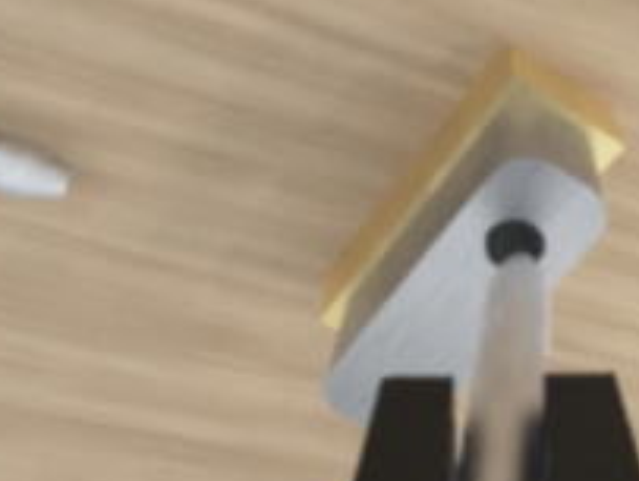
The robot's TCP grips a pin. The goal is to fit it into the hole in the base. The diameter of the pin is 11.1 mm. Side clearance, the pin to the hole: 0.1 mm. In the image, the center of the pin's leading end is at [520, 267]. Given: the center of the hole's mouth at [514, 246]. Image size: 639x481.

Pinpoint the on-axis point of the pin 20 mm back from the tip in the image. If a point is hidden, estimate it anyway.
[512, 349]
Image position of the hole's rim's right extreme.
[544, 246]
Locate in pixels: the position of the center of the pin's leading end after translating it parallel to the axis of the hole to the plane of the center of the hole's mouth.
[520, 248]
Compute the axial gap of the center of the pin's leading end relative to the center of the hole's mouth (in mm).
5.4
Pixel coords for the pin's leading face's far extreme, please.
[520, 281]
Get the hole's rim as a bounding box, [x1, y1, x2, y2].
[484, 220, 544, 271]
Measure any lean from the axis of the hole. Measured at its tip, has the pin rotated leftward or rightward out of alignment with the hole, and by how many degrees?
Rightward, 4°
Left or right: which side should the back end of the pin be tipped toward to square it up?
Right
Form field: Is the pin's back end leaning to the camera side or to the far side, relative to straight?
The back end leans 2° to the camera side.
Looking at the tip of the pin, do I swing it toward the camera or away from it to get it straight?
Toward
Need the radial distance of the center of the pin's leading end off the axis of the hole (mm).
1.3
